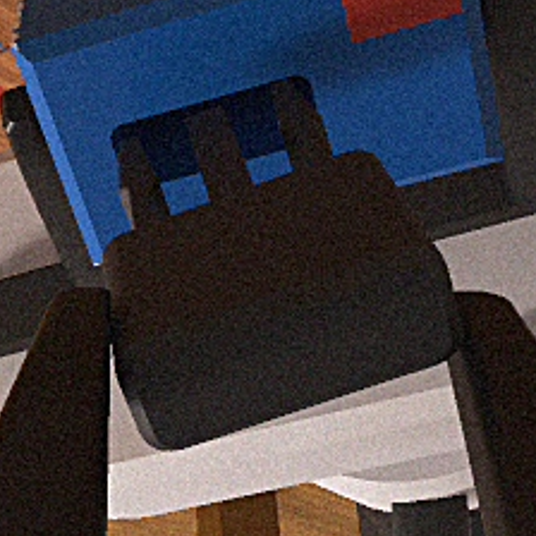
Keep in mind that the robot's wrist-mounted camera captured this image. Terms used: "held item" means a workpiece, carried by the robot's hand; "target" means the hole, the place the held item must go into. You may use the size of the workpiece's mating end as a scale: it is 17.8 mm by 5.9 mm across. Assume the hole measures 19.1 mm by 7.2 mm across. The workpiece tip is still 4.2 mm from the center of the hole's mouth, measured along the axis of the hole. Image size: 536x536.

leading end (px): [212, 139]
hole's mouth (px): [215, 134]
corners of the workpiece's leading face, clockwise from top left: [118, 141], [288, 77], [306, 136], [139, 198]
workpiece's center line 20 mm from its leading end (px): [242, 224]
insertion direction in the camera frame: [0.06, -0.62, 0.78]
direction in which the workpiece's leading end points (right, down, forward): [0.00, -0.49, 0.87]
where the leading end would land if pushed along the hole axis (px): [210, 117]
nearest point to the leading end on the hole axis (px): [217, 155]
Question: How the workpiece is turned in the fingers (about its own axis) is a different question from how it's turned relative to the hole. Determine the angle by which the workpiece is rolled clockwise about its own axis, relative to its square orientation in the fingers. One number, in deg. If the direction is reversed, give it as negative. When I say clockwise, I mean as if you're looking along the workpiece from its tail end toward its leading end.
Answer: -21
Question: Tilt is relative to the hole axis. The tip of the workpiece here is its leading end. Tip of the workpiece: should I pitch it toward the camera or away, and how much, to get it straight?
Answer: Toward, 8°
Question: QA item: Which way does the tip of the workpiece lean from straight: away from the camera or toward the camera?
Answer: The tip leans 8° away from the camera.
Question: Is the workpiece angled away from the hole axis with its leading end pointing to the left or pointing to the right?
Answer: left
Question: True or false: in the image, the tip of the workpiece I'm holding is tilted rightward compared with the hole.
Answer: False
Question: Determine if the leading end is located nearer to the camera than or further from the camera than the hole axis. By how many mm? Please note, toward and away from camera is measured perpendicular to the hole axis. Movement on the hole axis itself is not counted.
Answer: 2 mm nearer
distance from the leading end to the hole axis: 2 mm
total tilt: 10 deg
